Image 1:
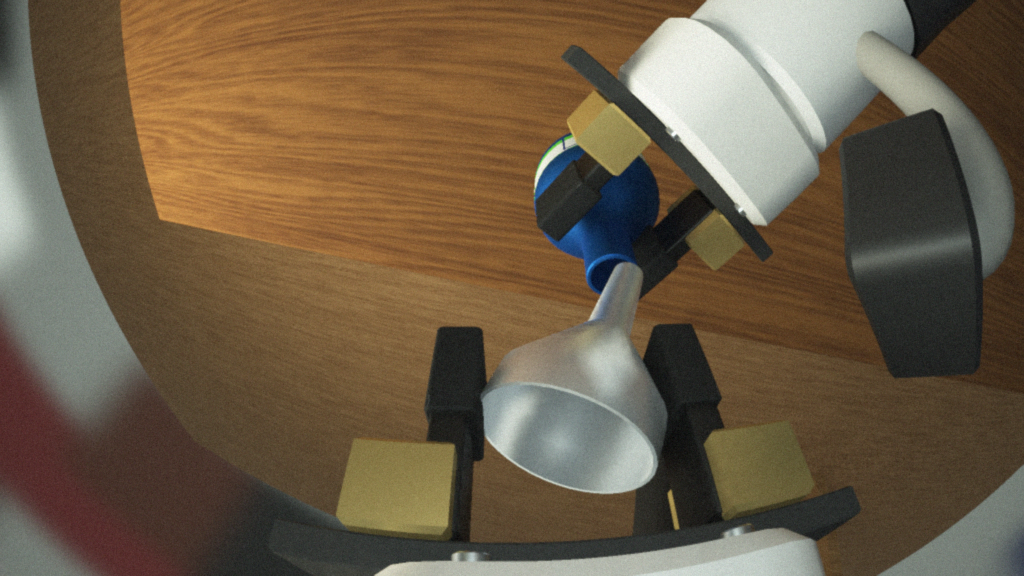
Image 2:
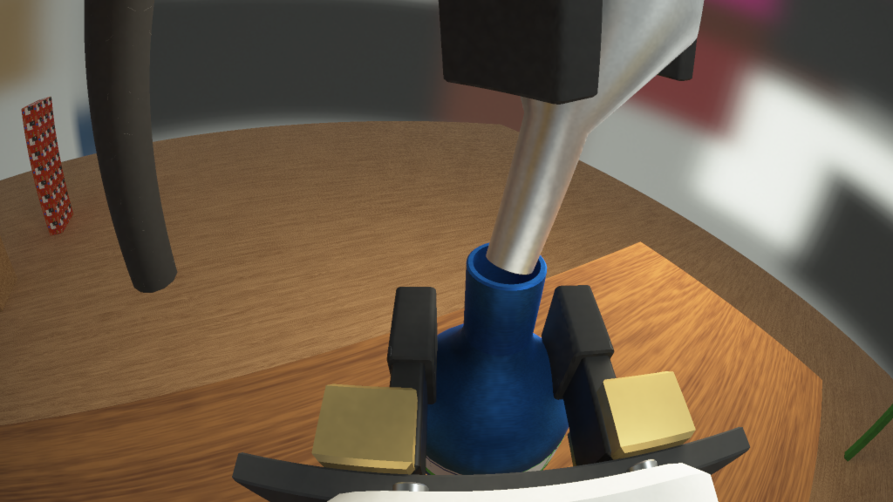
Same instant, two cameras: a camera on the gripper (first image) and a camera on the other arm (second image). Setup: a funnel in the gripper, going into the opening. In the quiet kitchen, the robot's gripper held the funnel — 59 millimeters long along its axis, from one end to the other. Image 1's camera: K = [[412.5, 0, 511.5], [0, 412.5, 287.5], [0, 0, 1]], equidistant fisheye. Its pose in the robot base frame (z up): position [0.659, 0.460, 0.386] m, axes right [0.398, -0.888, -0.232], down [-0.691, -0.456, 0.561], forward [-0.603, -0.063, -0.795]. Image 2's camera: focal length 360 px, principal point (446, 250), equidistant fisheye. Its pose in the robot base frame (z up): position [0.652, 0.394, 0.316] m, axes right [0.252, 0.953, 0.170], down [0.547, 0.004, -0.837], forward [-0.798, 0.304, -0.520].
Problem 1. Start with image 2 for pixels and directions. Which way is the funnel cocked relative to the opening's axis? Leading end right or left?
left
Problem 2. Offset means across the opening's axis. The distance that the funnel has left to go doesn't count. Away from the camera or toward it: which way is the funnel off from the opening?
toward
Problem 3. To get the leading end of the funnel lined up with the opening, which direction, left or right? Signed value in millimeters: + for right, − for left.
-1
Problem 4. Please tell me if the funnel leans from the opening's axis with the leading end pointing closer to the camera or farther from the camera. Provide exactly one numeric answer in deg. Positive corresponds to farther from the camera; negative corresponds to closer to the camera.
-16
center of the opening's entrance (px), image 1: (612, 276)
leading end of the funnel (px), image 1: (628, 275)
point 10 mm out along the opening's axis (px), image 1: (617, 298)
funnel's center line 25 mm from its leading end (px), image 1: (607, 332)
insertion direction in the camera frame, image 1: [0.07, -0.63, 0.77]
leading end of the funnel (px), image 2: (509, 262)
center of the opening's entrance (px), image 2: (507, 262)
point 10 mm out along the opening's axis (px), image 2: (512, 218)
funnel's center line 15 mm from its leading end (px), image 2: (536, 184)
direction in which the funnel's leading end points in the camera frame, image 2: [-0.26, 0.90, 0.35]
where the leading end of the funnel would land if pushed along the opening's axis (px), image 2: (507, 278)
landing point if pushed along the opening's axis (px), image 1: (626, 267)
